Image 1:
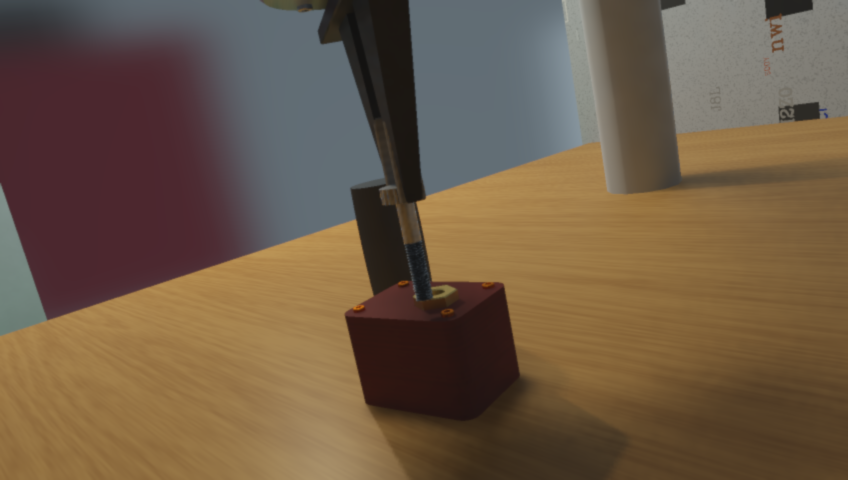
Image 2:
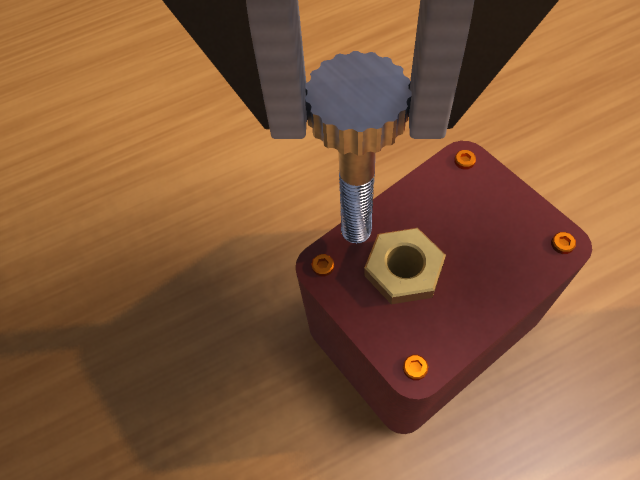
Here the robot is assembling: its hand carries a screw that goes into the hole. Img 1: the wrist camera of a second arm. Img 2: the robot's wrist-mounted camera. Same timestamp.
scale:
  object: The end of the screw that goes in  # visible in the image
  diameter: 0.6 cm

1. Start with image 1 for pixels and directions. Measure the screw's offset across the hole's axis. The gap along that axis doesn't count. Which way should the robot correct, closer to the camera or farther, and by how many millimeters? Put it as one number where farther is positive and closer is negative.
+10.3 mm

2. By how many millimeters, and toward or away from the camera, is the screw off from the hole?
10.3 mm toward the camera.

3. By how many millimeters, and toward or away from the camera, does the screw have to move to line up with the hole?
10.3 mm away from the camera.

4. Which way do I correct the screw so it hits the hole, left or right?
right

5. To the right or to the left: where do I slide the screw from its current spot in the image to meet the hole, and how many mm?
To the right, 3.8 mm

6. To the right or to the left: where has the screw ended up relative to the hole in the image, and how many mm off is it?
To the left, 3.8 mm
